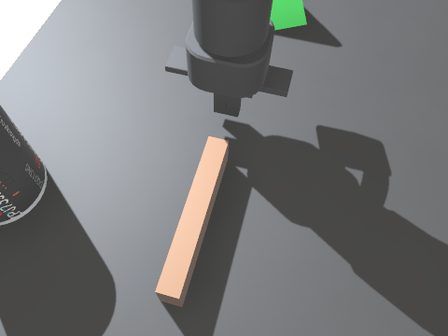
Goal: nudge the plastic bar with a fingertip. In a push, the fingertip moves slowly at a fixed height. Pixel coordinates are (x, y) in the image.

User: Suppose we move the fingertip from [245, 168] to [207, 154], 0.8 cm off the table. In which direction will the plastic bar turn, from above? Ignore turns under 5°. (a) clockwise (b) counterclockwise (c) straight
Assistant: b
